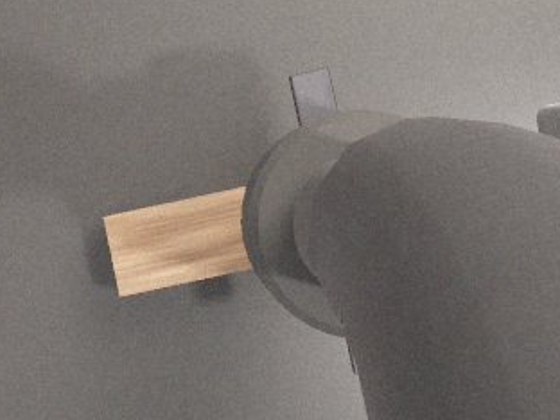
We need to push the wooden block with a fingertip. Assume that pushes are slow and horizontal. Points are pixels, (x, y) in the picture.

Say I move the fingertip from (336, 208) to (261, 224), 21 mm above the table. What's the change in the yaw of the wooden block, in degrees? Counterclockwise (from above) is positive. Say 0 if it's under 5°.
0
